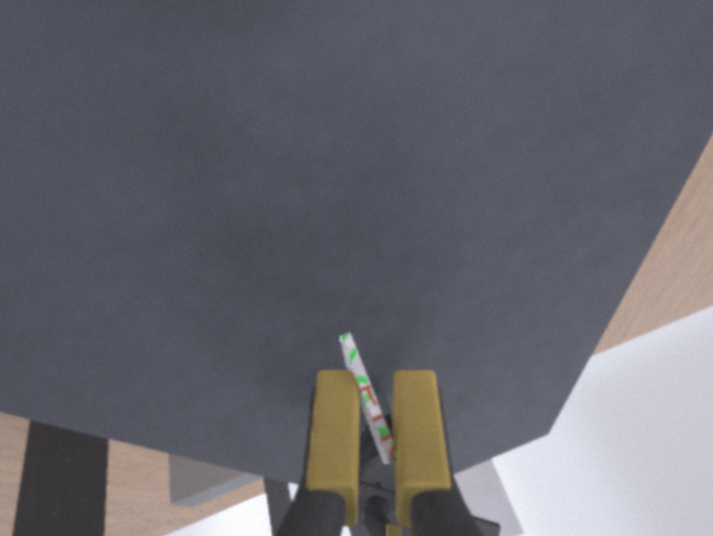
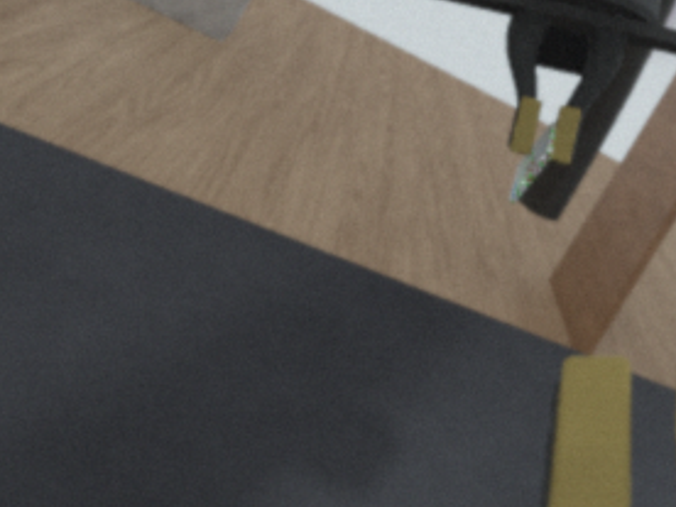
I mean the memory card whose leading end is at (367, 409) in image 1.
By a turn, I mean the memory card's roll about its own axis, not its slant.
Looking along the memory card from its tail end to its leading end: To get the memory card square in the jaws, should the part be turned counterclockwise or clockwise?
clockwise

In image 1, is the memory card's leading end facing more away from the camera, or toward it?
away
